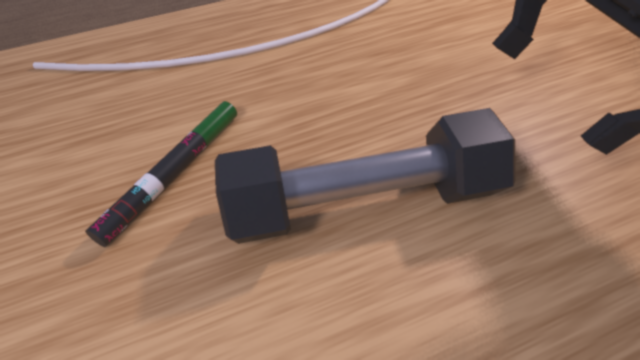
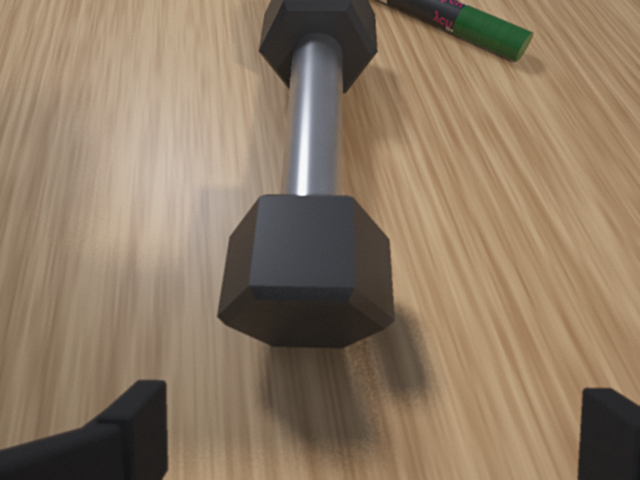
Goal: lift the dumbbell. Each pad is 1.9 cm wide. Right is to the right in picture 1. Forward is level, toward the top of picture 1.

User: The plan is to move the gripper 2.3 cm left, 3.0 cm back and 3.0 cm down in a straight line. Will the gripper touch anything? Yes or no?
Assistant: No
